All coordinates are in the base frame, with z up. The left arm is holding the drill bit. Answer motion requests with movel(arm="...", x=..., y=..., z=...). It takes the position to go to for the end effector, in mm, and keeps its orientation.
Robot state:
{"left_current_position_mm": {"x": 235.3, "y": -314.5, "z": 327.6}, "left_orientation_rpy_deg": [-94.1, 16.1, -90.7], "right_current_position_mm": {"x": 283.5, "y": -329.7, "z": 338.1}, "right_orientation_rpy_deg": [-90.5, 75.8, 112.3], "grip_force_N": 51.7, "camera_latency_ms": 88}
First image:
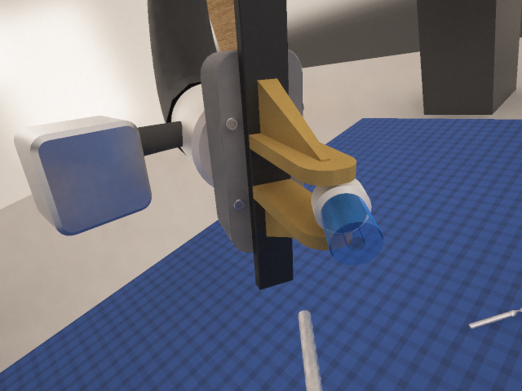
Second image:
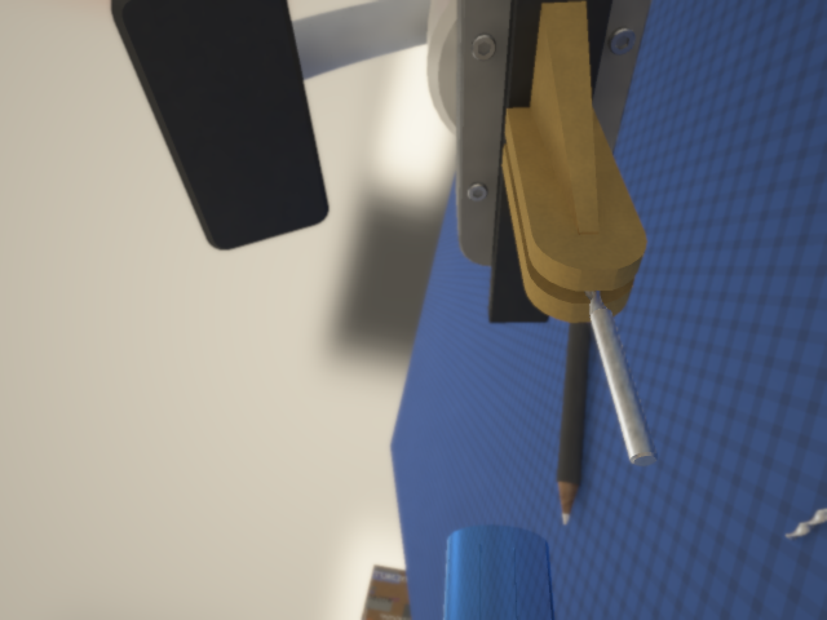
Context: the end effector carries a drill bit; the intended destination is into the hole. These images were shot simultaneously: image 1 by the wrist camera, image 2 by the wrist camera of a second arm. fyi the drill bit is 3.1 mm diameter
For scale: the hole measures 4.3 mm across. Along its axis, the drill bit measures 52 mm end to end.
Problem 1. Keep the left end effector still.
movel(arm="left", x=235.3, y=-314.5, z=327.6)
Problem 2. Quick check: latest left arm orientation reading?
[-94.1, 16.1, -90.7]
